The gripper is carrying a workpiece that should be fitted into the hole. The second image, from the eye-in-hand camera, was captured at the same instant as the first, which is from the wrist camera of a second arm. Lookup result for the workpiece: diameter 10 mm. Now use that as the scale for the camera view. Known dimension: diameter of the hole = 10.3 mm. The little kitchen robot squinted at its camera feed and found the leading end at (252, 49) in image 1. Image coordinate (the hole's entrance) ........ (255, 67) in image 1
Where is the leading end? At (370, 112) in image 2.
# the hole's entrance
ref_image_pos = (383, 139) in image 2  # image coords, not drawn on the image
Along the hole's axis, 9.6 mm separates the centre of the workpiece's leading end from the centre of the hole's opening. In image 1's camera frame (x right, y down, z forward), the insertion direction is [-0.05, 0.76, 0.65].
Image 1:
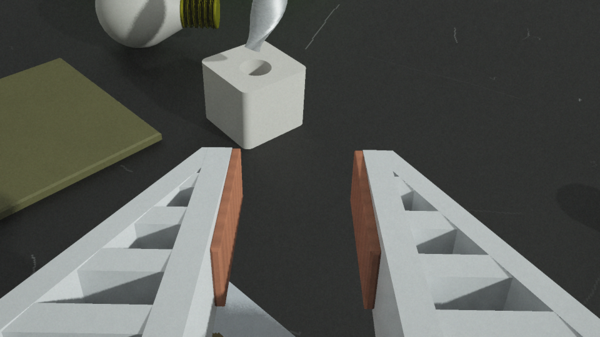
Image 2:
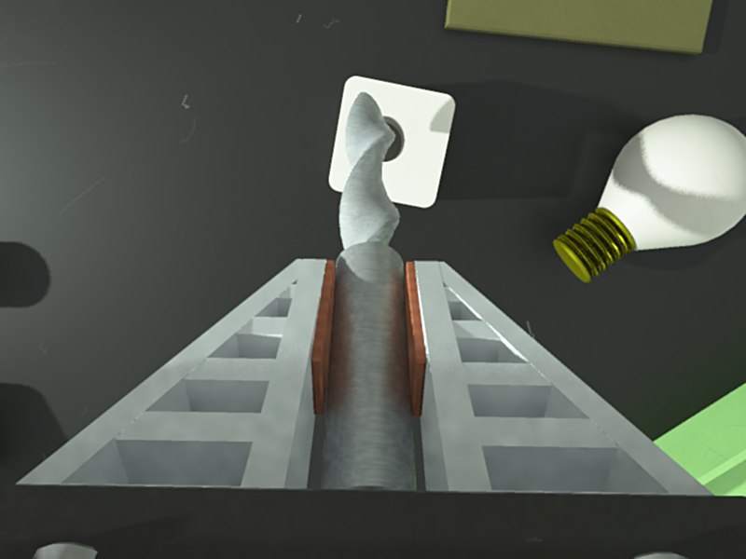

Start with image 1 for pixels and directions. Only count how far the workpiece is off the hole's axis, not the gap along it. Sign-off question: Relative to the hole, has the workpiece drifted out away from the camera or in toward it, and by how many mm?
In toward the camera, 5.7 mm
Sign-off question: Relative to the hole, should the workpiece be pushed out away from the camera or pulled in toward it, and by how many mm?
Out away from the camera, 5.7 mm
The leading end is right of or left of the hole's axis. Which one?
left
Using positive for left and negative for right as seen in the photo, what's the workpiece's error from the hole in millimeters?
+1.1 mm
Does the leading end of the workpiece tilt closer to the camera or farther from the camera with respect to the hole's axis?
closer
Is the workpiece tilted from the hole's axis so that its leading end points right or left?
left
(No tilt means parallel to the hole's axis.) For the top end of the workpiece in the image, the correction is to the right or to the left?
left
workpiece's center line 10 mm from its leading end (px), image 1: (264, 17)
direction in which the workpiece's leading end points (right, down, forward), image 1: [-0.38, 0.90, 0.21]
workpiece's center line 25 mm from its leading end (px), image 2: (369, 183)
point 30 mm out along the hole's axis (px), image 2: (387, 131)
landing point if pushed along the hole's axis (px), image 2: (370, 116)
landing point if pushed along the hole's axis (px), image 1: (252, 76)
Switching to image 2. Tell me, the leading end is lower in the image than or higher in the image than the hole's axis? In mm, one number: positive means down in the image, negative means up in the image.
-5.0
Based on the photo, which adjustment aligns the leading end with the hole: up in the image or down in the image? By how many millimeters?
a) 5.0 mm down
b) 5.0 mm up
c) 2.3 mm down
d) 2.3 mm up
a
